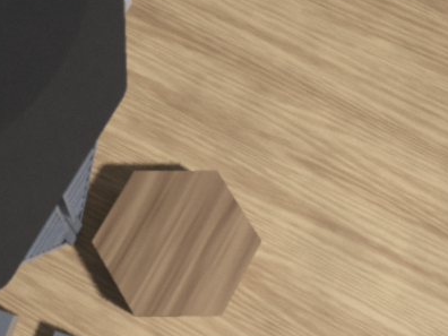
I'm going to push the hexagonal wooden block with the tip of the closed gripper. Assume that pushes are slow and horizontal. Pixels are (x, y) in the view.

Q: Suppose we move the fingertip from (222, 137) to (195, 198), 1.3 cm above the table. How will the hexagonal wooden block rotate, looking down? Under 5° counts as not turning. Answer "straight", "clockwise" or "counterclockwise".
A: straight
